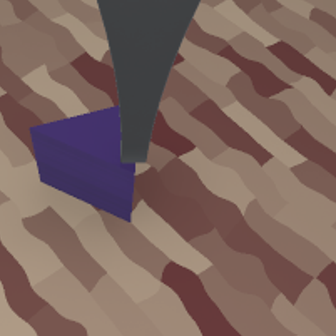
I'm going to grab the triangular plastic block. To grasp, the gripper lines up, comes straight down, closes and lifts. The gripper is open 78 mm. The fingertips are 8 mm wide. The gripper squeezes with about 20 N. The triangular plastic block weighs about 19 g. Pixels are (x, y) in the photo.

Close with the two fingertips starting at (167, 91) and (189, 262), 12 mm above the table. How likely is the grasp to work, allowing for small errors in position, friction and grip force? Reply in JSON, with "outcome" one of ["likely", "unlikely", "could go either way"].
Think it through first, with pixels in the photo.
Way in: clear.
Between the pads: nothing. They close 10 mm to the side of it.
Answer: {"outcome": "unlikely"}
